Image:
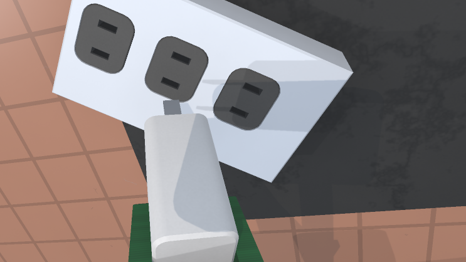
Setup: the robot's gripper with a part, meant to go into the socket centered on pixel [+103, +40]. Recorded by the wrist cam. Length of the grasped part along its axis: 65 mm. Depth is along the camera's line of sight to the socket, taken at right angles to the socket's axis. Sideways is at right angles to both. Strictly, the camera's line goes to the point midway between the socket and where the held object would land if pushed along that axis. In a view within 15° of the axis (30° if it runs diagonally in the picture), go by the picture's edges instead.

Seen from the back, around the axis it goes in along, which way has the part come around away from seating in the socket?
Counterclockwise
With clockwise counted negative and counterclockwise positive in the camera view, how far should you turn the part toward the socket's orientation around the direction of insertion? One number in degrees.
-19.4°
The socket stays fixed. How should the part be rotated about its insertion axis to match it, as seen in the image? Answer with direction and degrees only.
clockwise 19.4 degrees
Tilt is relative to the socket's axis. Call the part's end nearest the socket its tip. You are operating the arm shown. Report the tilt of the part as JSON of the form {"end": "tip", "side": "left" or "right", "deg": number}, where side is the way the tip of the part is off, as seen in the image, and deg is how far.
{"end": "tip", "side": "left", "deg": 17.8}
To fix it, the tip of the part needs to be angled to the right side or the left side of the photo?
It needs to be angled to the right side.
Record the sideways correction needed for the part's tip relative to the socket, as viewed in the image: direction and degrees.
Right, 17.8°
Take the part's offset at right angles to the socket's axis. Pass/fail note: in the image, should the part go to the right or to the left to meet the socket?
To the left
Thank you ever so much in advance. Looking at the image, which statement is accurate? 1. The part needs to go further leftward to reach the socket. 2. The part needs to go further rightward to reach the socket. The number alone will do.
1
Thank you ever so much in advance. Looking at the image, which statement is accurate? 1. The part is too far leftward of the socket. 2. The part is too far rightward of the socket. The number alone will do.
2
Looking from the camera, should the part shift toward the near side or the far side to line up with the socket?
Near side
